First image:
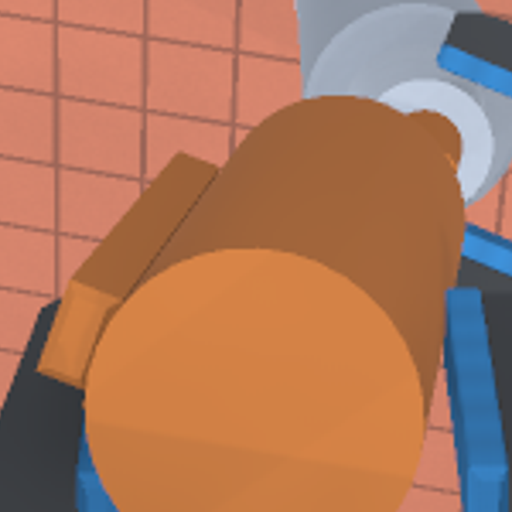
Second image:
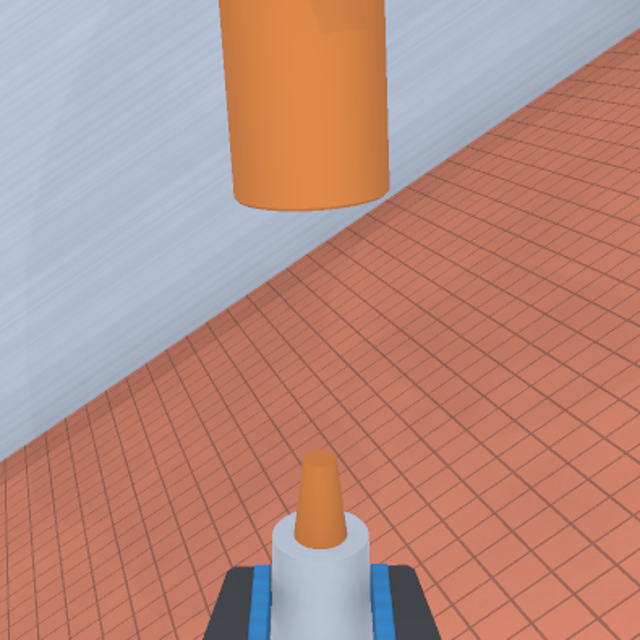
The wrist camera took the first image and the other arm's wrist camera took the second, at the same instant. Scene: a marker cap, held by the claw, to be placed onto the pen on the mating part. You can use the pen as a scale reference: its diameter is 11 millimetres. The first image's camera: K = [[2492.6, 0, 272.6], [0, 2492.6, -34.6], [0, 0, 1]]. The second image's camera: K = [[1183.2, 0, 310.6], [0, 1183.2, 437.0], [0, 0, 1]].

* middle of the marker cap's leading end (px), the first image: (340, 217)
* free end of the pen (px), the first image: (432, 172)
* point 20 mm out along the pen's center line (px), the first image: (452, 238)
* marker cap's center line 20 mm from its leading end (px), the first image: (304, 300)
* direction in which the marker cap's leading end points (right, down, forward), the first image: [0.12, -0.11, 0.99]
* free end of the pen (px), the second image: (319, 457)
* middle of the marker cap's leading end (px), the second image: (311, 194)
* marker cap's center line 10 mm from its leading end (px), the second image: (306, 84)
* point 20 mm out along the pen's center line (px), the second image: (317, 267)
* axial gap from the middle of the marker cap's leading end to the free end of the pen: 24.5 mm
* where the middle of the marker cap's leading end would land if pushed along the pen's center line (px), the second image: (314, 422)
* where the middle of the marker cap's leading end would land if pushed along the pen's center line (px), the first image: (331, 139)
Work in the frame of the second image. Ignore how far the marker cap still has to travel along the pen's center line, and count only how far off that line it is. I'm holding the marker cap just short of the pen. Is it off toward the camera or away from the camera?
It's off away from the camera.
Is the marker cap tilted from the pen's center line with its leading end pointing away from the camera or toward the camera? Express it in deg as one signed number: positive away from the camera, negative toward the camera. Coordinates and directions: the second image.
-6
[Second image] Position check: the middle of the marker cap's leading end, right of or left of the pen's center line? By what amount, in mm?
0.5 mm left
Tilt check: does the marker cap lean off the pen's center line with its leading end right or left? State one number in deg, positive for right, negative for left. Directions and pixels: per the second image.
2
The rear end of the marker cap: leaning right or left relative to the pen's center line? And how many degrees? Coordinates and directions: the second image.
2° left
